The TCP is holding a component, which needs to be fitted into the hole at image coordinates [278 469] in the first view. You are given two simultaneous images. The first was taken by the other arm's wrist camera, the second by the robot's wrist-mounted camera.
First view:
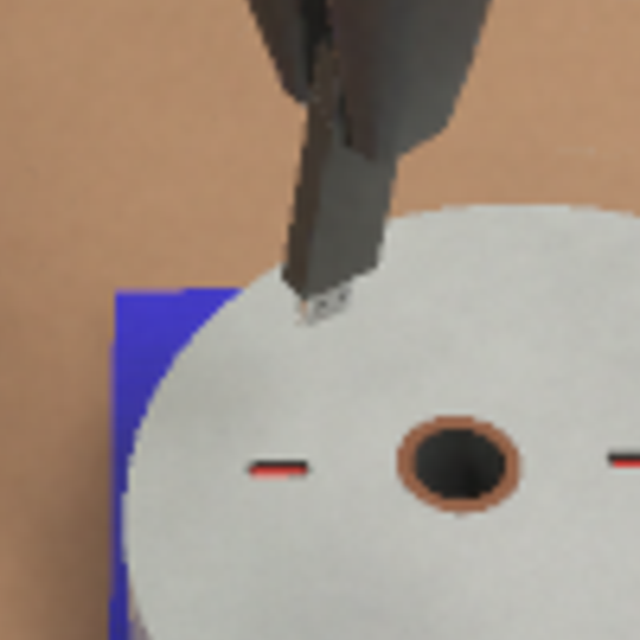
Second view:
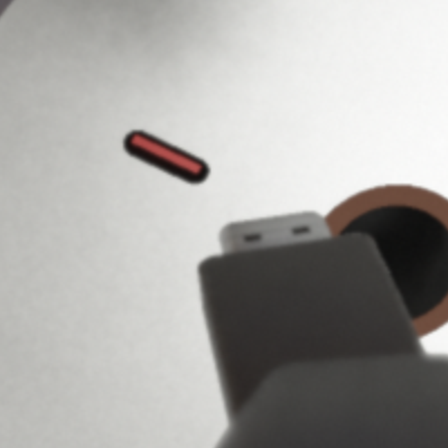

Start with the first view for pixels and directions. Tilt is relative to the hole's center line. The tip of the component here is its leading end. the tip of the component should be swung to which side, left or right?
right
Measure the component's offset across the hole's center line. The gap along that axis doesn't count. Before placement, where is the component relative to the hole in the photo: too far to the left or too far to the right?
It's too far to the right.
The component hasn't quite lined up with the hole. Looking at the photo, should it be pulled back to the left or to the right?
It should be pulled back to the left.
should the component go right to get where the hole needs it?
no
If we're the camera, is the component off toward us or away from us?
away from us
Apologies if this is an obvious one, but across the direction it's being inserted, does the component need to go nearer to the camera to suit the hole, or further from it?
nearer
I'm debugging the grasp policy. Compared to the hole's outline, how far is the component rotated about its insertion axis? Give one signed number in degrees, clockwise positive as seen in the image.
-34°
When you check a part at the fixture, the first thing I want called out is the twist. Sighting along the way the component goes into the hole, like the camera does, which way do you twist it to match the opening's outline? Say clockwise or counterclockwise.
clockwise
